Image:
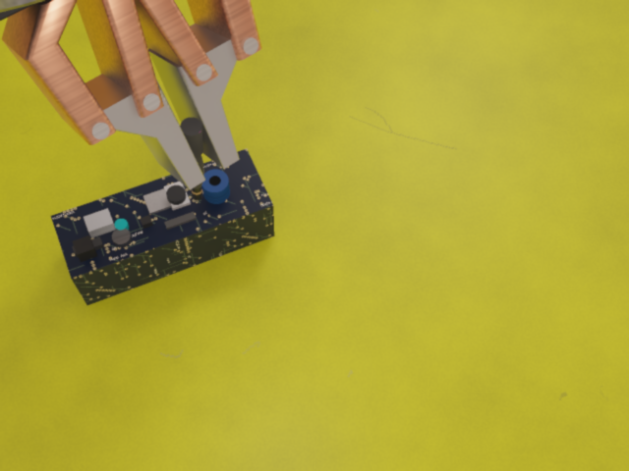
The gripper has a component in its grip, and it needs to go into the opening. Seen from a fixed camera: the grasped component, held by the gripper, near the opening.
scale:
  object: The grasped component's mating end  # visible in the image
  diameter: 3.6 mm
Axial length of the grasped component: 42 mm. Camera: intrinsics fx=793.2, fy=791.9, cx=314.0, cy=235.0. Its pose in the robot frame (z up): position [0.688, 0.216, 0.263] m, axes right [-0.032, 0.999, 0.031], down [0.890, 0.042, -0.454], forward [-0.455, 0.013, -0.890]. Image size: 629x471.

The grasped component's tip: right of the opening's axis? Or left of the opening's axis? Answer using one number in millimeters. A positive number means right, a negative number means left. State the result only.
-7

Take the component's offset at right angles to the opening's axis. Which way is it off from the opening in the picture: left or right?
Left

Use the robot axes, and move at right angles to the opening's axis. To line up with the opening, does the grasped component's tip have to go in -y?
no

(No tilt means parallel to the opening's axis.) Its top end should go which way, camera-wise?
Away from the camera.

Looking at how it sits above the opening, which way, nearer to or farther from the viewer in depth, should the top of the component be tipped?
Away from the viewer

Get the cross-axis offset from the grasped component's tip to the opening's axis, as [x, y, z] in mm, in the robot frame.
[-9.4, 4.4, 0.0]

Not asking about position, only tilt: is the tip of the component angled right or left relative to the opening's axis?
left

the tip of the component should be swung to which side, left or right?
right

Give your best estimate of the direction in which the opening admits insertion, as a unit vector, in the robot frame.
[0.00, 0.00, -1.00]

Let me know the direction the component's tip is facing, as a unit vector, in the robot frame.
[-0.04, -0.06, -1.00]

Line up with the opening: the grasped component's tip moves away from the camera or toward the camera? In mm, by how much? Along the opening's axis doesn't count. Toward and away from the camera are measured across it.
away, 8 mm

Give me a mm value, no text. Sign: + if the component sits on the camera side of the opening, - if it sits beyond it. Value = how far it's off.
8
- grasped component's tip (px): [197, 196]
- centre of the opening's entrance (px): [214, 180]
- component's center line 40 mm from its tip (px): [191, 131]
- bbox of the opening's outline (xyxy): [208, 175, 220, 185]
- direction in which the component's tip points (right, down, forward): [-0.09, 0.41, 0.91]
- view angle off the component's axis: 27 degrees
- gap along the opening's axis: 6 mm
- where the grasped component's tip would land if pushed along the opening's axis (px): [199, 204]
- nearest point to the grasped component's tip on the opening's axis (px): [213, 172]
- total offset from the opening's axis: 10 mm
